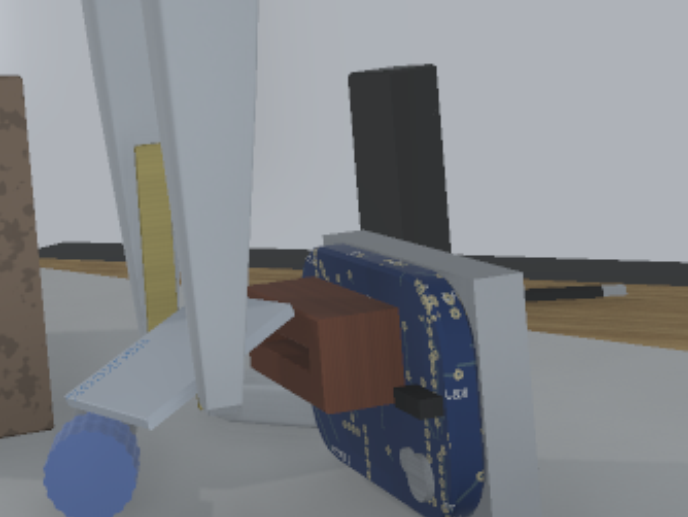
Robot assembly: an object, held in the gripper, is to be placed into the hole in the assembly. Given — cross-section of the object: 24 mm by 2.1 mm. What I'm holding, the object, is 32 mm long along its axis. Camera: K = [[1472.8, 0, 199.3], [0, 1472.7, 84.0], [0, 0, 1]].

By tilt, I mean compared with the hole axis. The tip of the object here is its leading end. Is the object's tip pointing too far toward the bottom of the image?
No

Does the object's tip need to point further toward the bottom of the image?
Yes

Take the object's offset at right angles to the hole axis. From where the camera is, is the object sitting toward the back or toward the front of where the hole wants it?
front

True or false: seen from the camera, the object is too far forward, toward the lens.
True

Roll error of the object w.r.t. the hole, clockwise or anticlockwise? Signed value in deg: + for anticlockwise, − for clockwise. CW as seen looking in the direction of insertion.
-3

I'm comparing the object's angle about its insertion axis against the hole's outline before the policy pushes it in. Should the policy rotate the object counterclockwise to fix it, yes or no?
Yes.

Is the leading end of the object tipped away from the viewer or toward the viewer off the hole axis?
away

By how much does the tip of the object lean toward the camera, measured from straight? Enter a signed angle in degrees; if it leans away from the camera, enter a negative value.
-14°

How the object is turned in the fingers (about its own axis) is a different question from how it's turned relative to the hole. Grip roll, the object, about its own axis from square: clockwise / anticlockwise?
clockwise
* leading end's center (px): [248, 302]
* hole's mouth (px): [281, 346]
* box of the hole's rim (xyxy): [256, 322, 310, 372]
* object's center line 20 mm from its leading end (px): [161, 369]
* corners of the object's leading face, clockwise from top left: [203, 290], [291, 303], [295, 314], [208, 301]
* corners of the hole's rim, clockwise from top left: [256, 322], [308, 348], [310, 372], [257, 343]
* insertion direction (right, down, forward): [0.95, -0.09, 0.29]
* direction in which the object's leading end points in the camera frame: [0.71, -0.46, 0.53]
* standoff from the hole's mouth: 0.0055 m
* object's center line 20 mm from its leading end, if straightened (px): [132, 318]
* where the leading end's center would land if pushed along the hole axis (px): [278, 297]
